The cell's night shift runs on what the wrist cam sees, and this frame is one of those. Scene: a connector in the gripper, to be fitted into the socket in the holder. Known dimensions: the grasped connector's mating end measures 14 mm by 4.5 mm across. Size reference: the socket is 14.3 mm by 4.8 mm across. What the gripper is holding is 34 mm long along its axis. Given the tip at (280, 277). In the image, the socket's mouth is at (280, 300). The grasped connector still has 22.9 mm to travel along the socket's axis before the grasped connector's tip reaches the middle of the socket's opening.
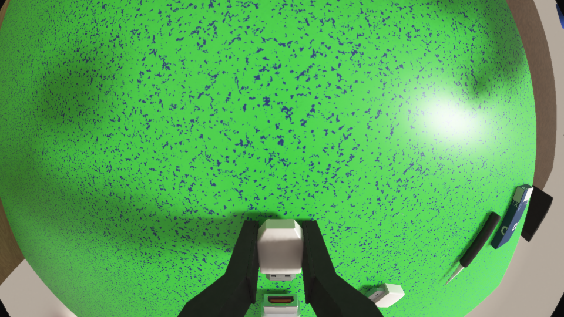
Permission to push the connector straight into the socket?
Yes. It's lined up and straight, so slide it straight in.
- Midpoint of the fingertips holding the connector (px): (280, 236)
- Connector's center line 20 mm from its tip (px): (280, 249)
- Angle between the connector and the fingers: 90 deg
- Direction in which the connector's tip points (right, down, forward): [0.00, 0.95, 0.32]
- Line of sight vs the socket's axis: 29 deg
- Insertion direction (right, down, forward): [0.00, 0.95, 0.31]
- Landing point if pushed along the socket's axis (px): (280, 299)
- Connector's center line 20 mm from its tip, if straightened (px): (280, 249)
